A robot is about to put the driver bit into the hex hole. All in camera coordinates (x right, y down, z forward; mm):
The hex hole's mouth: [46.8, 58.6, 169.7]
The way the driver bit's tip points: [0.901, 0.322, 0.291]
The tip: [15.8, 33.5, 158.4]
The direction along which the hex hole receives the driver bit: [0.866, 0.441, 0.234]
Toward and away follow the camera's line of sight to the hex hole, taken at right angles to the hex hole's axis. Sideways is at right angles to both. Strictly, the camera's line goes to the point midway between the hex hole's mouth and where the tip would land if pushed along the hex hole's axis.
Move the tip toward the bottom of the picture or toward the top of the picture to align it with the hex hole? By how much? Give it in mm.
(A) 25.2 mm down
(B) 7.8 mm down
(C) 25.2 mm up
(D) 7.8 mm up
B
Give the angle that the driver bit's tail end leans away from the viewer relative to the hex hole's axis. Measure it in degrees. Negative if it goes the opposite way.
-2.2
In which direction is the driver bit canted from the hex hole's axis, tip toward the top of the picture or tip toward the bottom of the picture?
Up
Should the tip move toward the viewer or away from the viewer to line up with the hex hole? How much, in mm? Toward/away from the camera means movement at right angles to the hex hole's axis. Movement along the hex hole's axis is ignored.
3.3 mm away
